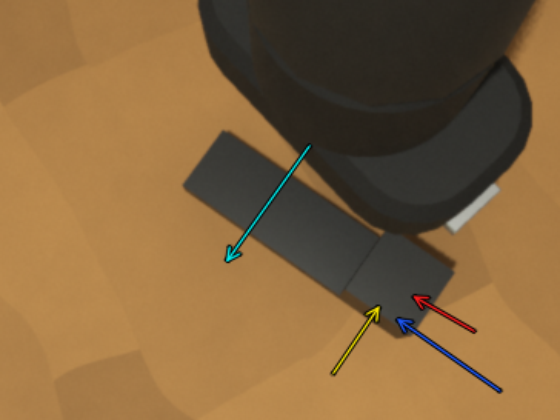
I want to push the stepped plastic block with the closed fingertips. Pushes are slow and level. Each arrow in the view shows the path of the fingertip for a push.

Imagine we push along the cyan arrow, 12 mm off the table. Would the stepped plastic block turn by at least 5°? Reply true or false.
true
